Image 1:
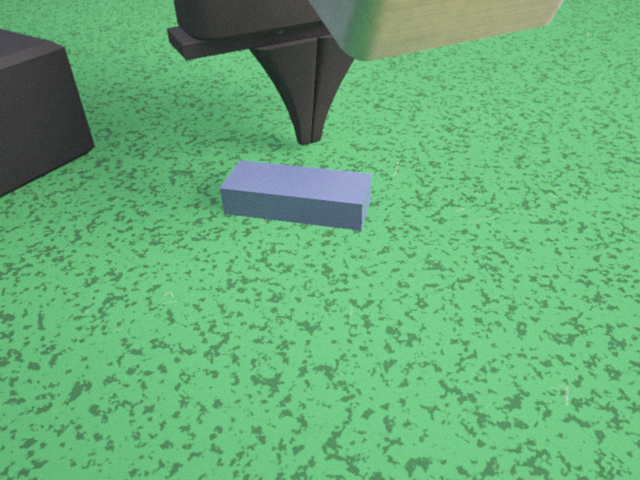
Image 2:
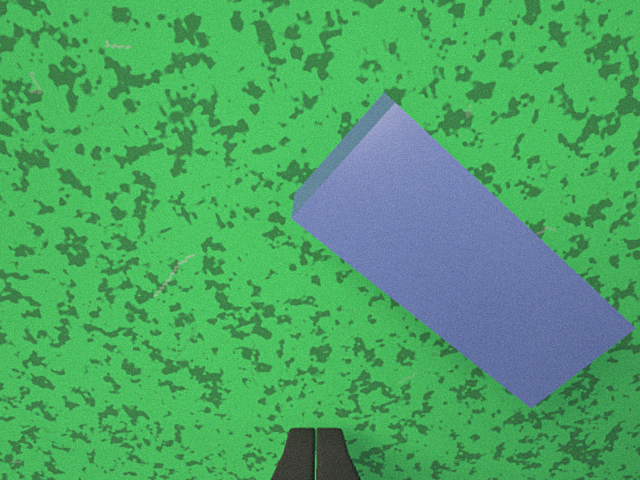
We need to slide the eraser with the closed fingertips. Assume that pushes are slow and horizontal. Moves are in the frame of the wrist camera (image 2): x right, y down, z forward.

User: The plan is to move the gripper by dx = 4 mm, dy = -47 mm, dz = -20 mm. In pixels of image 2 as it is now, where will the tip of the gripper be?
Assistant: [340, 183]

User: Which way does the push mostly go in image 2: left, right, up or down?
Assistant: up

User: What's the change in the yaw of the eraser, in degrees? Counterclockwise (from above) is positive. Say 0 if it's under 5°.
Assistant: -23

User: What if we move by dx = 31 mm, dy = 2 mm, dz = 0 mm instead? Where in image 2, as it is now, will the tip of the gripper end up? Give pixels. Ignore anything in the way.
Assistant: [471, 443]
